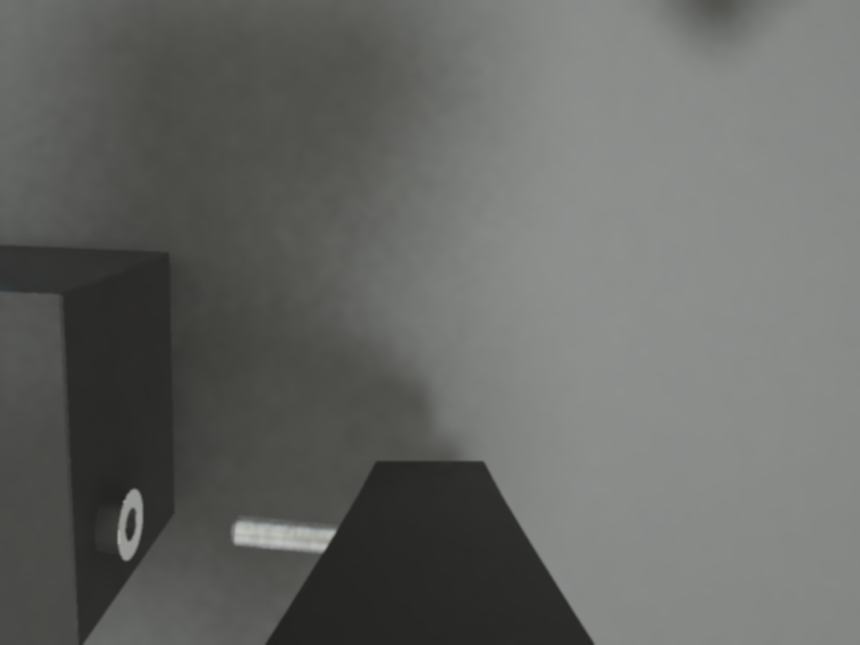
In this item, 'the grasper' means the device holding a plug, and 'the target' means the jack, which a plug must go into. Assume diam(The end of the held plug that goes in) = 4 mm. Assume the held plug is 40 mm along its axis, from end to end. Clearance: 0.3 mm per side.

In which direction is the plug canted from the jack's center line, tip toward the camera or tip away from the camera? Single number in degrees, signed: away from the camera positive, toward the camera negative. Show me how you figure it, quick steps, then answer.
If it were straight, the plug would be seen about 78° from end-on
It's seen about 81° from end-on
Its rear end leans 81 - 78 = 3° away from the camera, so its tip points toward the camera
Final answer: -3
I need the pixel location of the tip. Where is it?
(233, 529)
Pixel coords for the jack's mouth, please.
(130, 524)
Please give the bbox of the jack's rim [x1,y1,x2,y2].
[124, 507, 136, 541]
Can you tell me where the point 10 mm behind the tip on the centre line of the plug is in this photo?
(306, 536)
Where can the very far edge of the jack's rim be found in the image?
(136, 524)
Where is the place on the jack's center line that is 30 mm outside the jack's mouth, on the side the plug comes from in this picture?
(350, 532)
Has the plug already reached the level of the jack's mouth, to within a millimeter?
No
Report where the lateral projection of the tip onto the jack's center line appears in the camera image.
(233, 528)
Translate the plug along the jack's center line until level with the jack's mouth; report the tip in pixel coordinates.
(130, 525)
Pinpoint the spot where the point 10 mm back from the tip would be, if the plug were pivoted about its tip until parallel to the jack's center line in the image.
(306, 532)
